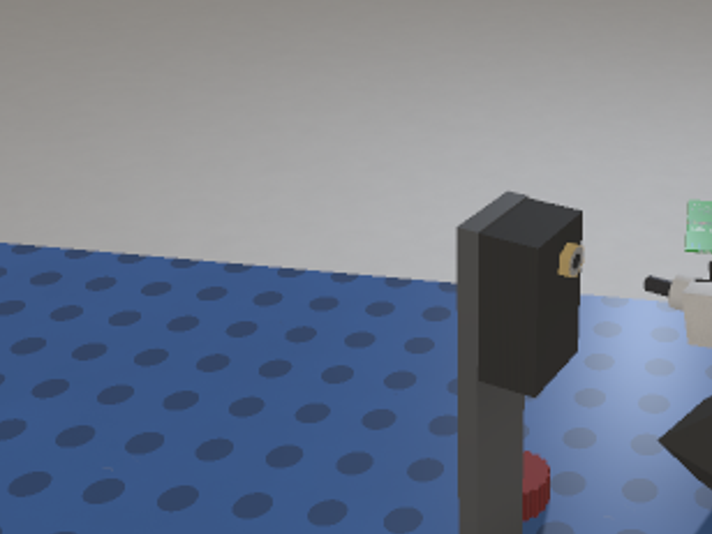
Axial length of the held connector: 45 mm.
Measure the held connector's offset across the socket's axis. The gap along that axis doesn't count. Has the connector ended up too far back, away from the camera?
Yes
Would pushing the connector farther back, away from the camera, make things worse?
Yes
